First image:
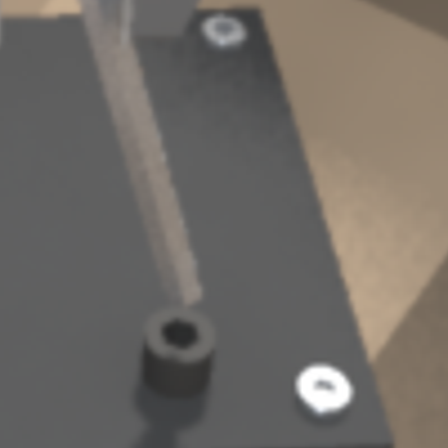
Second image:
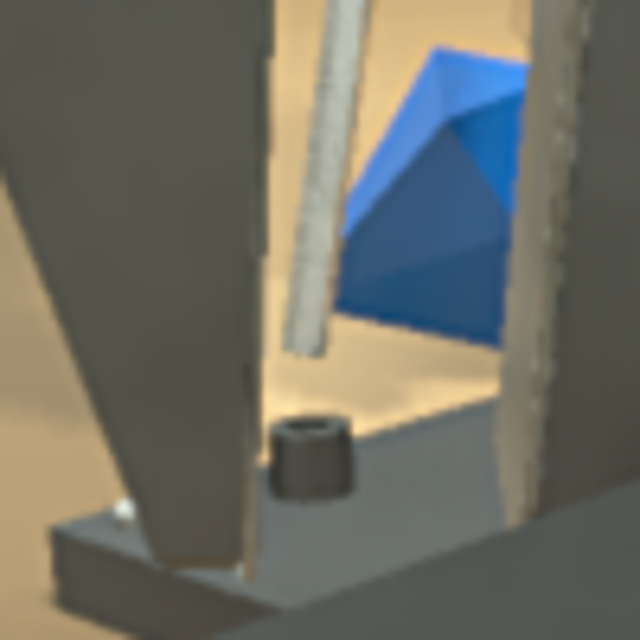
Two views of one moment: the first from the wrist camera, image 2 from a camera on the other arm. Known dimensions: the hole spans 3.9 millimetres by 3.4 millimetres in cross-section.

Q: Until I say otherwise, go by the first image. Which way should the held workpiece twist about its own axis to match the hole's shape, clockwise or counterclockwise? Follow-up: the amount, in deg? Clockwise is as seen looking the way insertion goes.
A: Hard to tell from this view: probably between 15° clockwise and 21° counterclockwise. A closer look or another angle would help.

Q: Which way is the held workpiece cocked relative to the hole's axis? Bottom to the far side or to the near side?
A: far side

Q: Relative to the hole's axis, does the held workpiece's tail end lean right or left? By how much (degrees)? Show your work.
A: Bottom at (184, 293)
30 mm back along its center line: (116, 56)
If it were straight, that would be at (213, 42)
The difference has a component of 95.0 px left
At about 12.45 px/mm, that's 95.0 / 12.45 = 7.6 mm
Its tail end leans asin(7.6 / 30) = 15° that way, so its bottom points right
So: left, 15°
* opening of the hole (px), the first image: (180, 334)
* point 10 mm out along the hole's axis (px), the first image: (188, 259)
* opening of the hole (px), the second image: (308, 424)
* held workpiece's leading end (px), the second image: (302, 354)
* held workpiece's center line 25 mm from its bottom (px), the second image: (346, 26)
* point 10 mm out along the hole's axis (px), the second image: (298, 298)
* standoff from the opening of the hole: 5.5 mm
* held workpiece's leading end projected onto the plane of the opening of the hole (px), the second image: (308, 424)
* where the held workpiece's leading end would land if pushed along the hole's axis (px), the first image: (179, 334)
